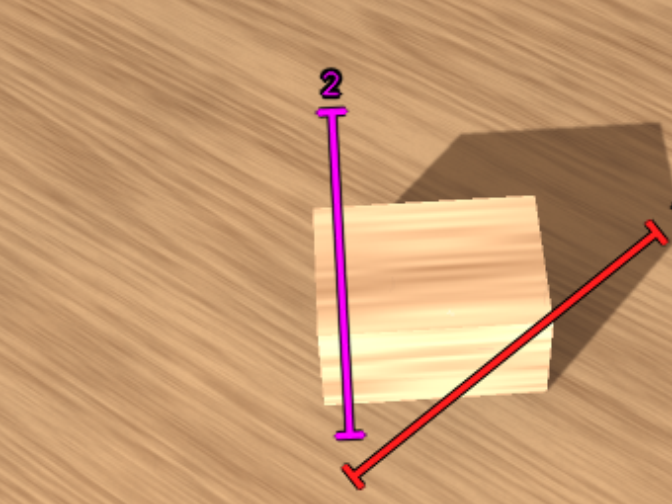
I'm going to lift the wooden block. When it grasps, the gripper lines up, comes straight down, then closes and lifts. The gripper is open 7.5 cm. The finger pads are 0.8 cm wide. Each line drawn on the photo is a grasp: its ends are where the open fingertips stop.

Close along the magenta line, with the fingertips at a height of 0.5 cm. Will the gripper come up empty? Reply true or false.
false
